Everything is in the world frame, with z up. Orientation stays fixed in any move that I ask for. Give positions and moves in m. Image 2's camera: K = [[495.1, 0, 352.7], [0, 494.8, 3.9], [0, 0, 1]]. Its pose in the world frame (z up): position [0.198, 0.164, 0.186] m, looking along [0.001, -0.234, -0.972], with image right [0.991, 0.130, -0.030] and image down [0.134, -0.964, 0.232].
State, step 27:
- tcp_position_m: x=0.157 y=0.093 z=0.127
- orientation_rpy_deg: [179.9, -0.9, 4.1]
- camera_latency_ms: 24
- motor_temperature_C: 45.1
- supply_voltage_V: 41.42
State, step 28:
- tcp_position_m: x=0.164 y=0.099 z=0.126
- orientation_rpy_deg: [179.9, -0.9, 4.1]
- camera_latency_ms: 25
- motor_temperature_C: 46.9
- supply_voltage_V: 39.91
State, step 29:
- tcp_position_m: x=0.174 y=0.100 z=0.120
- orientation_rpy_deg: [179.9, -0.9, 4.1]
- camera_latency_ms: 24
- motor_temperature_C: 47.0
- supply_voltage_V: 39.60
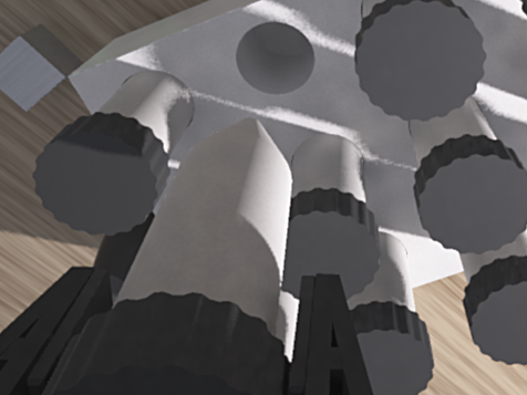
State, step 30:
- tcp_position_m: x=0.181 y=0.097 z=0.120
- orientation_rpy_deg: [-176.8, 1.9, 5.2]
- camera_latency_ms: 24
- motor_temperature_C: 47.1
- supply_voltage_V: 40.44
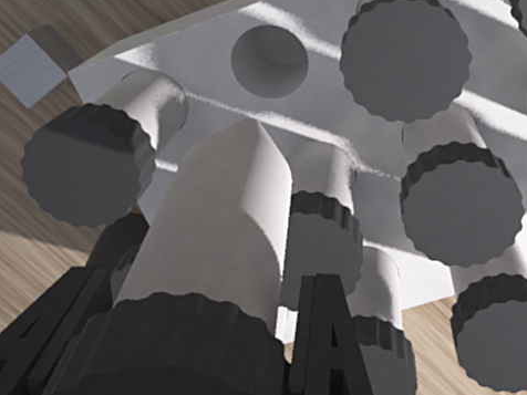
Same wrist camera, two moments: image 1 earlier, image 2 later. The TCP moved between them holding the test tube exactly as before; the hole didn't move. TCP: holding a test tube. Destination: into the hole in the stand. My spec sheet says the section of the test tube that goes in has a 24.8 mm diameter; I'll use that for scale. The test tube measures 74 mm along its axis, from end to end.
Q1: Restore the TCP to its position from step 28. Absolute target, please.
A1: x=0.164 y=0.099 z=0.126
